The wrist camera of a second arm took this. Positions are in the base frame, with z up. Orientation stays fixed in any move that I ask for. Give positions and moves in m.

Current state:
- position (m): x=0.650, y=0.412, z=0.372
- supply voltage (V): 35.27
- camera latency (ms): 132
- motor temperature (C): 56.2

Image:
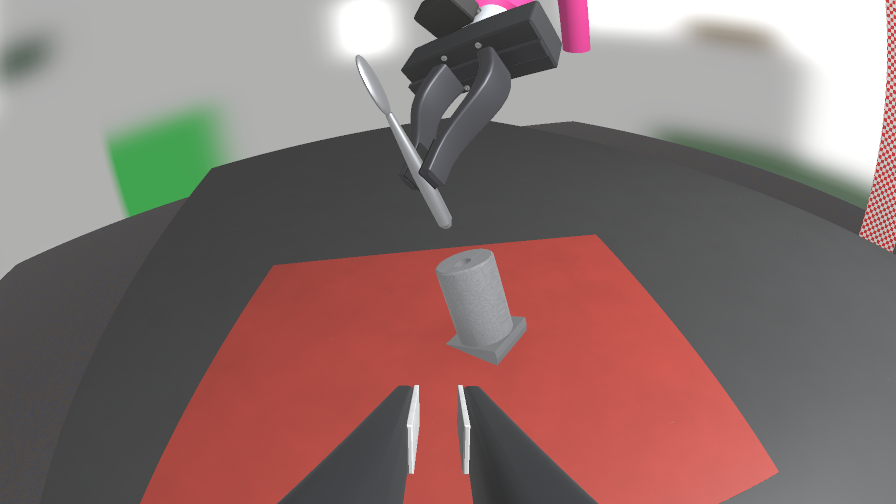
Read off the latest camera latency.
132 ms

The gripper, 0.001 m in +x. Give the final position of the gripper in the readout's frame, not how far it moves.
x=0.651, y=0.412, z=0.372
